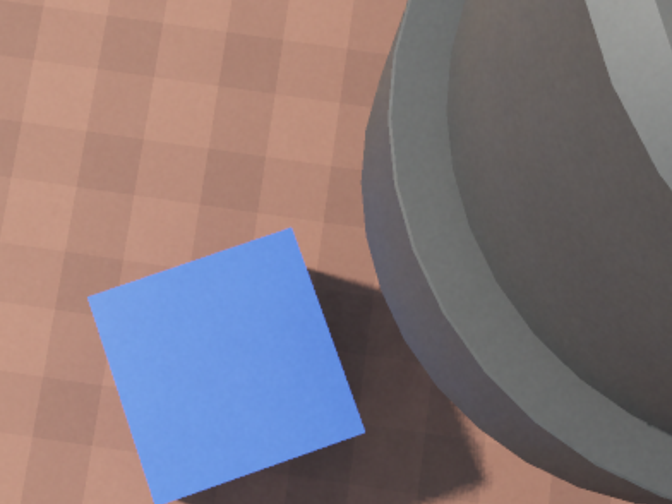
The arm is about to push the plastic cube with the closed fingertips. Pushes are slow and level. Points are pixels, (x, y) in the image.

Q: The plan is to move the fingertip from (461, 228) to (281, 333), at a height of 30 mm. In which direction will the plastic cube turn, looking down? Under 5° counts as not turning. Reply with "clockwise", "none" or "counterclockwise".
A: none
